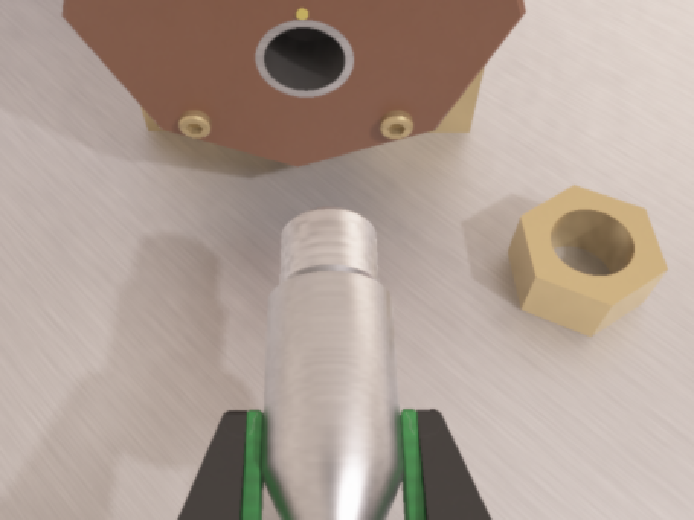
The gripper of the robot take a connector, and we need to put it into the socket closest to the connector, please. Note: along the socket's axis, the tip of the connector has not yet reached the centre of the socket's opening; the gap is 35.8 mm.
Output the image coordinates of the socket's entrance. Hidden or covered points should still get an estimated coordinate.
(304, 60)
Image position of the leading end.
(328, 226)
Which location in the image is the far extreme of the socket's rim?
(303, 90)
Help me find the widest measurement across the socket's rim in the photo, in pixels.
82 px
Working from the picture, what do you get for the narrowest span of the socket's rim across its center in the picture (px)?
63 px
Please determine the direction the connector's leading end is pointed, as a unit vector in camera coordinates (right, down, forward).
[0.02, -0.84, 0.54]
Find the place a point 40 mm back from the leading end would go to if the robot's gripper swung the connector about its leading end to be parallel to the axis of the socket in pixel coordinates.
(319, 484)
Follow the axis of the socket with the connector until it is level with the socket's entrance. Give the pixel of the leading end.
(334, 66)
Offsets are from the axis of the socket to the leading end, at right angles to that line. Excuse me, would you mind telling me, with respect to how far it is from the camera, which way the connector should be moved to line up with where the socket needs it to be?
Nearer the camera
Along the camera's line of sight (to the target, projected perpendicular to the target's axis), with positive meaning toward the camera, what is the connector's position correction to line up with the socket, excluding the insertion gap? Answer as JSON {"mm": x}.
{"mm": 1}
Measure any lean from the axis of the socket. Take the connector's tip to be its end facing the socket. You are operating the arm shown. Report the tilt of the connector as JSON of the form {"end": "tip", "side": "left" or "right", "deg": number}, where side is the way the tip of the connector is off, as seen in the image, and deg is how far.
{"end": "tip", "side": "left", "deg": 2}
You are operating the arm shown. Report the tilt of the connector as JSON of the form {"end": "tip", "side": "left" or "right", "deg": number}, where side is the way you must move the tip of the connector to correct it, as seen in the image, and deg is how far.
{"end": "tip", "side": "right", "deg": 2}
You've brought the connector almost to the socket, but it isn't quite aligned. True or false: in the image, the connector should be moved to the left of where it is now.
True
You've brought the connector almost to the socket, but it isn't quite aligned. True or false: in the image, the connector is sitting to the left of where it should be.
False
